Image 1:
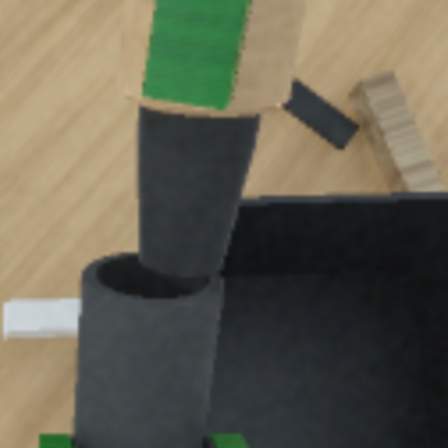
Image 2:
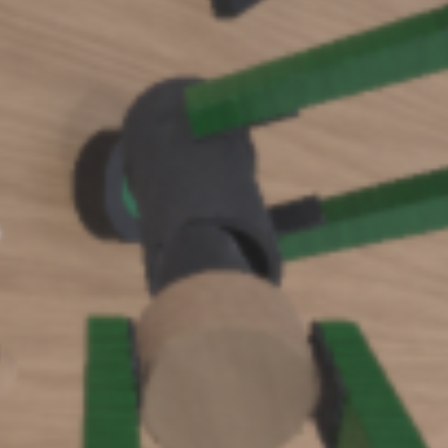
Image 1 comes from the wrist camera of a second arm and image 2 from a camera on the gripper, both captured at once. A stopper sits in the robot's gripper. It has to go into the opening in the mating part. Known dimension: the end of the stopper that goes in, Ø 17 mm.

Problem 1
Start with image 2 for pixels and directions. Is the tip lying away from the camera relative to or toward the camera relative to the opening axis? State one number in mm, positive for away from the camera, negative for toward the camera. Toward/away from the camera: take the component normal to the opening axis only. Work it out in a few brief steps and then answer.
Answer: Image 2: tip at (197, 260), opening at (214, 274)
Image 1: tip at (180, 260), opening at (152, 276)
Let g be the gap along the axis, d the offset away from image 2's camera, and s the offset to the right in image 2
s ≈ -2.1 mm
In image 2 it looks -2.8 mm out along the axis: 0.51 g + 0.86 d + 0.01 s = -2.8
In image 1 it looks 2.6 mm out along the axis: 0.93 g - 0.04 d - 0.37 s = 2.6
Solving: g = 1.8 mm, d = -4.3 mm
Answer: -4.3

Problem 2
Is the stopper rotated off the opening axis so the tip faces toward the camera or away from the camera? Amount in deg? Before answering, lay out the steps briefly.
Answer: If it were straight, the stopper would be seen about 30° from end-on
It's seen about 29° from end-on
Its rear end leans 30 - 29 = 1° toward the camera, so its tip points away from the camera
Answer: away, 1 degree
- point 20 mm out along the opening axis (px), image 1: (164, 143)
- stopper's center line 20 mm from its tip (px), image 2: (212, 327)
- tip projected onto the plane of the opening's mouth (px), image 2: (196, 254)
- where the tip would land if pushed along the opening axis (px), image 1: (179, 271)
